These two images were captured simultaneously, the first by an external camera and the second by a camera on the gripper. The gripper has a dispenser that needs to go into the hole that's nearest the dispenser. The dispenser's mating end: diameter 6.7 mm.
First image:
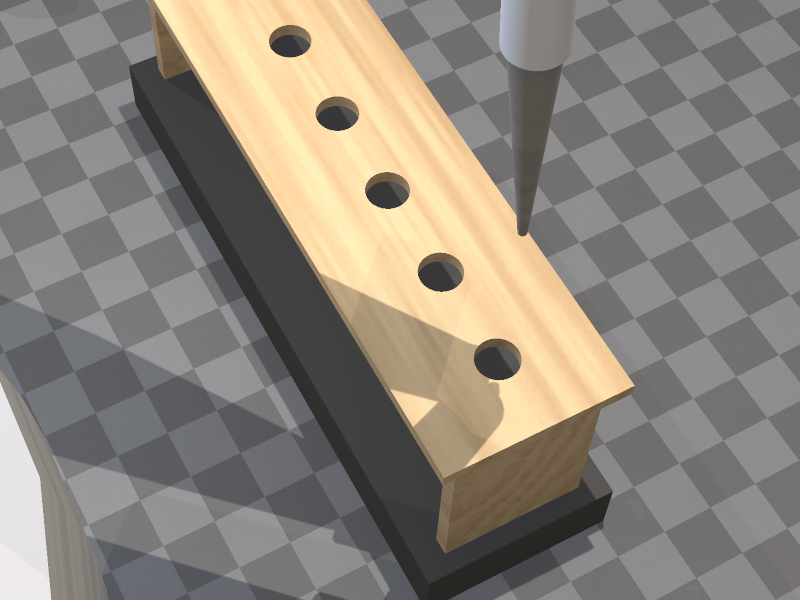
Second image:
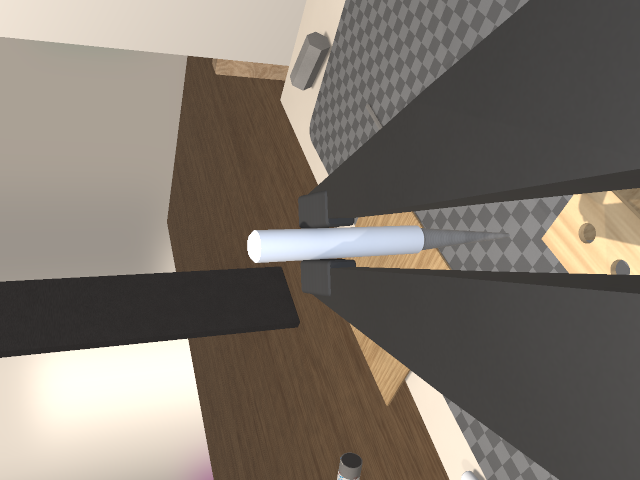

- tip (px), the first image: (522, 232)
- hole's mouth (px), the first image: (497, 359)
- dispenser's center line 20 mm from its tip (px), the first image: (529, 136)
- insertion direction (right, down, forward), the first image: [-0.03, 0.53, 0.85]
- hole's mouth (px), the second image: (587, 233)
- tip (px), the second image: (508, 235)
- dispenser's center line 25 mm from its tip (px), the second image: (447, 238)
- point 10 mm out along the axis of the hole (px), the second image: (565, 234)
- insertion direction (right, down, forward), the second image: [0.91, -0.03, 0.40]
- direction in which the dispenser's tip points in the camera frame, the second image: [0.89, -0.04, 0.45]
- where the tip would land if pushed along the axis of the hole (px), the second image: (585, 232)
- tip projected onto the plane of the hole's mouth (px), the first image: (500, 361)

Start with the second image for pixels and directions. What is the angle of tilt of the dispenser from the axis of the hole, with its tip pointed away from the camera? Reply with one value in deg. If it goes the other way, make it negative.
3

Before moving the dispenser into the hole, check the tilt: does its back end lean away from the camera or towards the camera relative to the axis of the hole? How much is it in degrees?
3 deg towards
